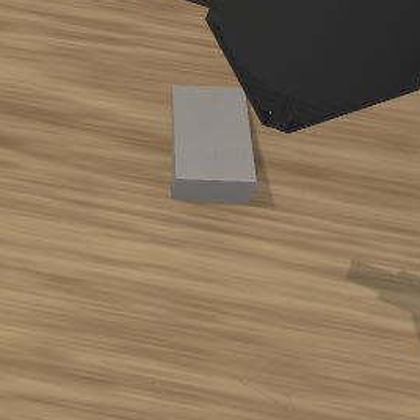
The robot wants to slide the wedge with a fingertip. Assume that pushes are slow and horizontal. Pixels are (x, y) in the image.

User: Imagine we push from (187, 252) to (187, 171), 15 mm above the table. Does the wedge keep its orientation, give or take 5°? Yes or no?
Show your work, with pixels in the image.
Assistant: In the image, it goes mostly up.
The center of mass is at (210, 151). Projected to the push's height, it's at (211, 147).
The push's line passes left of the center of mass.
Pushing up, left of the center of mass, turns it clockwise.
Answer: No
